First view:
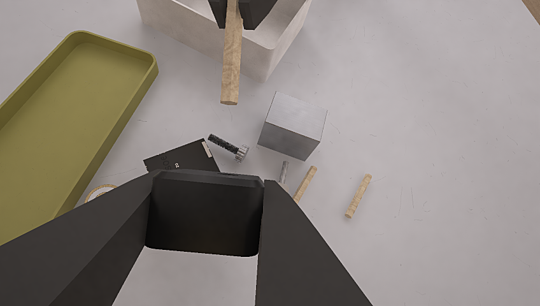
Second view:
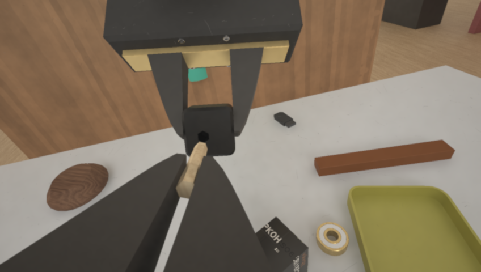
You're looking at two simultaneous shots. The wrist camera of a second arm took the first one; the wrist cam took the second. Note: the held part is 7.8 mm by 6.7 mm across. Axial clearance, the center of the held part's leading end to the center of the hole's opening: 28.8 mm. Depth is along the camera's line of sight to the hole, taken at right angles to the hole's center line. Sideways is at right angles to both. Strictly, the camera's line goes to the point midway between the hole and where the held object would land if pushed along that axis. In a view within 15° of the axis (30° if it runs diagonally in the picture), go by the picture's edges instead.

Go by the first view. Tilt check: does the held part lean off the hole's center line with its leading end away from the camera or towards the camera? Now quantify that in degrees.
0°
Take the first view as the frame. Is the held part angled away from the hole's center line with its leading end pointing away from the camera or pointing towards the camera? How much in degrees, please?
0°
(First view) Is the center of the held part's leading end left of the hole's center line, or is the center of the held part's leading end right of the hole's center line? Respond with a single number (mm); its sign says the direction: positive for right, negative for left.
-2.7
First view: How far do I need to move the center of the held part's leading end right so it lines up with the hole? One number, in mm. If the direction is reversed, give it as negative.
2.7
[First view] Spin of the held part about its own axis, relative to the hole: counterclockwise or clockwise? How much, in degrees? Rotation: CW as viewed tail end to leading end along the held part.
12° counterclockwise
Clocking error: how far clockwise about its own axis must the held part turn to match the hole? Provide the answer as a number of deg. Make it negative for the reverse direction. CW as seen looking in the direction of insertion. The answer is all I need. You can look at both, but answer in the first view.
12
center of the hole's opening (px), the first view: (227, 174)
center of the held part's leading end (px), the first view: (228, 103)
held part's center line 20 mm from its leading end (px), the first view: (232, 55)
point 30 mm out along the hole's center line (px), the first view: (235, 101)
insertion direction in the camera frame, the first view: [-0.10, 0.99, -0.06]
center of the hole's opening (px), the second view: (203, 137)
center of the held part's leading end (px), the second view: (201, 147)
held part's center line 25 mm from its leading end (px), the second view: (196, 161)
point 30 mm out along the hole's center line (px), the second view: (196, 148)
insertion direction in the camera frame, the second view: [-0.01, -0.22, 0.98]
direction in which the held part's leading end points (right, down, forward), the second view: [-0.05, -0.22, 0.97]
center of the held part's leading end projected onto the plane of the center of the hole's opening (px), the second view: (206, 136)
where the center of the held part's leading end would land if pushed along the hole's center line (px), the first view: (221, 173)
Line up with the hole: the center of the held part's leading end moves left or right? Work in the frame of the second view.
left
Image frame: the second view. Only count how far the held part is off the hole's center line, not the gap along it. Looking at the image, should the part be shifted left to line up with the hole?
Yes
